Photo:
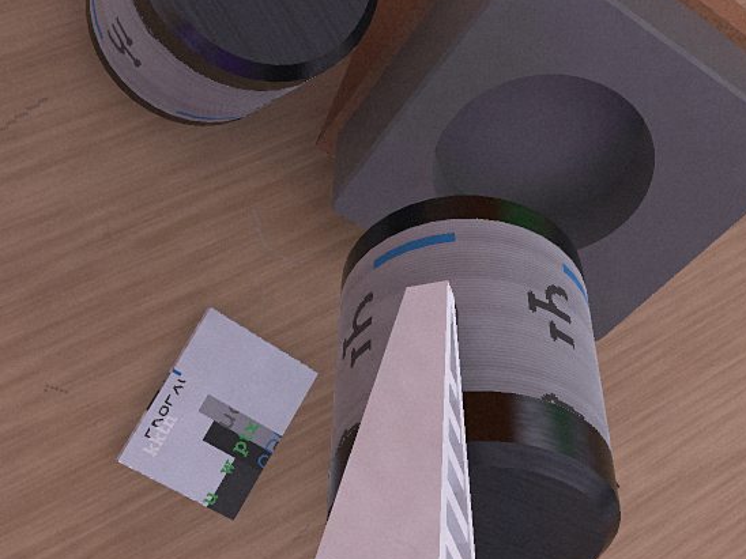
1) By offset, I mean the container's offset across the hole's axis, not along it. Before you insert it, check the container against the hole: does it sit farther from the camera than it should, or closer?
Closer

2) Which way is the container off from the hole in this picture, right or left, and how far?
Left, 15 mm

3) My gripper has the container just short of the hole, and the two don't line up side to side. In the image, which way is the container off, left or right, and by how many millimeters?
Left, 15 mm

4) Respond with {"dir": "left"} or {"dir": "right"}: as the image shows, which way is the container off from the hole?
{"dir": "left"}
